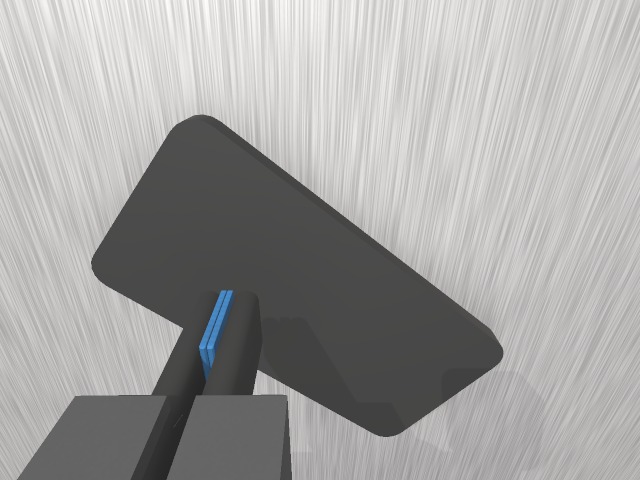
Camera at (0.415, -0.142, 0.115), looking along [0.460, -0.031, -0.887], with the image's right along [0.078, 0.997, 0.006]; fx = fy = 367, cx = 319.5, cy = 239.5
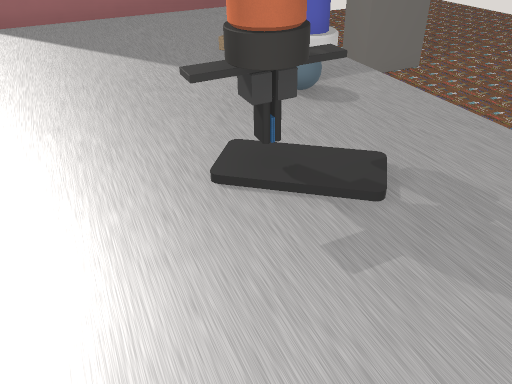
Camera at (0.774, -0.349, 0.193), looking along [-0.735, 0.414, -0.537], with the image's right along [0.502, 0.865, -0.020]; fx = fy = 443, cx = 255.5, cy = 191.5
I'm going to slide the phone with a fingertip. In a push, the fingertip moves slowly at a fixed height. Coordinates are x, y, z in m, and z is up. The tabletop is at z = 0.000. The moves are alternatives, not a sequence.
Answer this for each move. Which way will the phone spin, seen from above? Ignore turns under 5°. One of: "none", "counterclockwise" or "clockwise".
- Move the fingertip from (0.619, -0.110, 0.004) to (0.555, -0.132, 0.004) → none
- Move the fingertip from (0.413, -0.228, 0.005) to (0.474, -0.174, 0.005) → none
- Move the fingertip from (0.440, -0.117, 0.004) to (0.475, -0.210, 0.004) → counterclockwise
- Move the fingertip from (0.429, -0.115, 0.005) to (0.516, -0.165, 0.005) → counterclockwise
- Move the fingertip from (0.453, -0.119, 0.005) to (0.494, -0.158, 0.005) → counterclockwise
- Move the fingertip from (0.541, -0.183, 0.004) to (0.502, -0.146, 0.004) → counterclockwise
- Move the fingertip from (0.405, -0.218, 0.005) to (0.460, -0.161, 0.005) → clockwise
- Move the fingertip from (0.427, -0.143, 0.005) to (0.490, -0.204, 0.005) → counterclockwise
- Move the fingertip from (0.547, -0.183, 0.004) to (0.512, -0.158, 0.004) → none
